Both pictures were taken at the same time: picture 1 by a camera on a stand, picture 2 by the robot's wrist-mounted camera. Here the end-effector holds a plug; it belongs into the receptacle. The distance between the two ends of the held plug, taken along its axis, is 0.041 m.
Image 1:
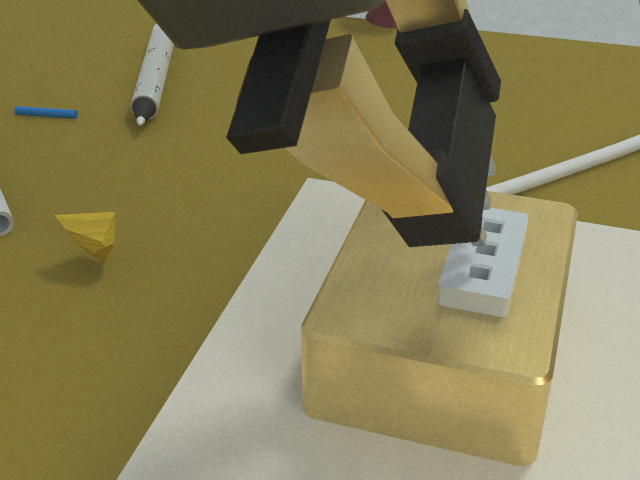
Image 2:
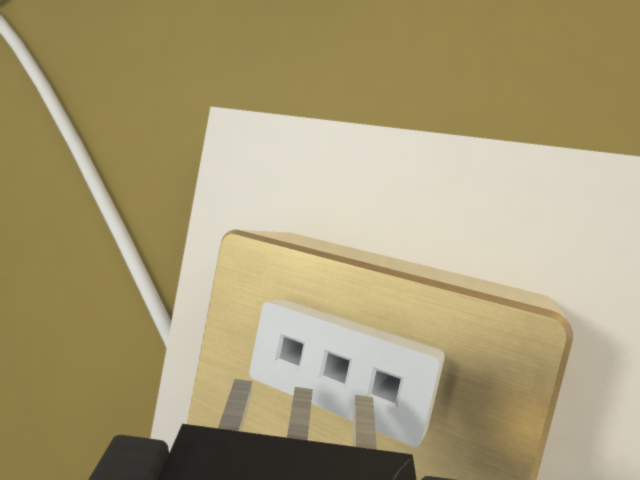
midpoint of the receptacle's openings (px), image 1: [485, 247]
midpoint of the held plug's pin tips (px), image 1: [484, 204]
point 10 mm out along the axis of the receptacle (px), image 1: [489, 219]
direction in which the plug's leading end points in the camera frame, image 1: [0.45, 0.53, 0.72]
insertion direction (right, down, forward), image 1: [0.01, 0.82, 0.57]
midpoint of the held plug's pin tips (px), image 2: [302, 394]
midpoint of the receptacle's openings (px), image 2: [335, 368]
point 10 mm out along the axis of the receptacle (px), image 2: [316, 381]
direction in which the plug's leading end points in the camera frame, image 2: [0.06, -0.41, 0.91]
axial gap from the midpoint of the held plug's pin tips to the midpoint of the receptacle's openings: 14.2 mm
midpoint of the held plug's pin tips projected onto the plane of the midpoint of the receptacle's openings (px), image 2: [330, 375]
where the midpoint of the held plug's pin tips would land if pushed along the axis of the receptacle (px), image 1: [480, 245]
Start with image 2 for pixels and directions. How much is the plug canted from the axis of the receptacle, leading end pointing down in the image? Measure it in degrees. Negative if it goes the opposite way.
-25
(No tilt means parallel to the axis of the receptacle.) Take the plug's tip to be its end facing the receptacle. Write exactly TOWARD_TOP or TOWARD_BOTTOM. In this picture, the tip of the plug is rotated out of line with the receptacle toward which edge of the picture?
TOWARD_TOP
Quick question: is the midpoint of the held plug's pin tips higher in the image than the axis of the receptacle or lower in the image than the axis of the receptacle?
lower
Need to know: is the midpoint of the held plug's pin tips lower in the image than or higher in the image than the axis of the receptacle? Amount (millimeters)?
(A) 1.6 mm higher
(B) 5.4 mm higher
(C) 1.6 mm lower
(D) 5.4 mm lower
C
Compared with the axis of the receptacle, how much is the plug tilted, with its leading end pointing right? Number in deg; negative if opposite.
-19
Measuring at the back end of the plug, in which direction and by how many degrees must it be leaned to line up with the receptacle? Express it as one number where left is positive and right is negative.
+19°
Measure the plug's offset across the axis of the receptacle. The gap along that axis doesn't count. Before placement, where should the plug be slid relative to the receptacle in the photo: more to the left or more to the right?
It should be slid more to the right.
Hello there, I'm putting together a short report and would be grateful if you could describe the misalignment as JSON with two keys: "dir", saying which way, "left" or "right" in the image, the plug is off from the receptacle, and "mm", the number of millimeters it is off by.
{"dir": "left", "mm": 1.0}
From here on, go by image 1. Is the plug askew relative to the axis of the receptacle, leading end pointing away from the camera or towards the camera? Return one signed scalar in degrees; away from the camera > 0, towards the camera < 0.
24
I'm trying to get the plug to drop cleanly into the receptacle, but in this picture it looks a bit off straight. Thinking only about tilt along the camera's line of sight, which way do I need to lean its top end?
Away from the camera
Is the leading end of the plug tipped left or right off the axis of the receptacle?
right
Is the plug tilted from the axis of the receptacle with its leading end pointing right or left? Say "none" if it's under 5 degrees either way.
right
